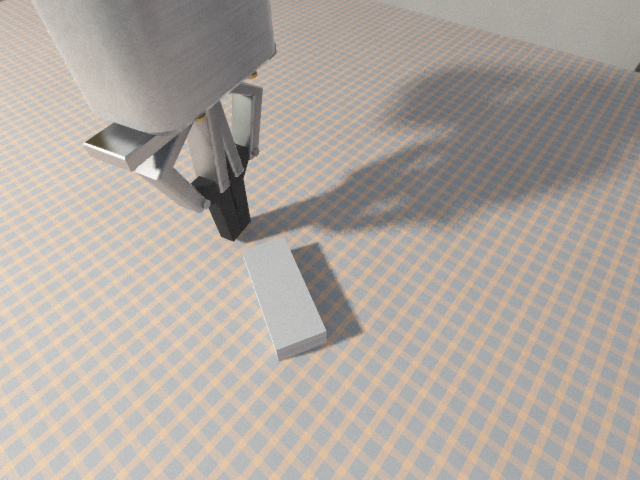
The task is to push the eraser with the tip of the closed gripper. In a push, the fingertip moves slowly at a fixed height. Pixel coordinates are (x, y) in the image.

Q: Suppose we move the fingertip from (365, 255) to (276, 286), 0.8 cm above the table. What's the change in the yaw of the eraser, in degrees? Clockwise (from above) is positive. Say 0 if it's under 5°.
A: -19
